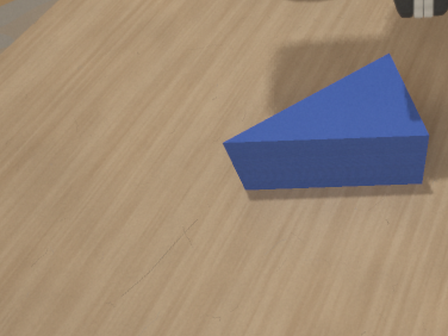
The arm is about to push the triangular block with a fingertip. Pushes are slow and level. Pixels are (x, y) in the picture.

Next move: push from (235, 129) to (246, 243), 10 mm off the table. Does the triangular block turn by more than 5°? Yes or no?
Yes

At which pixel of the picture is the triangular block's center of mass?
(351, 135)

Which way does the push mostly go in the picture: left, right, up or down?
down
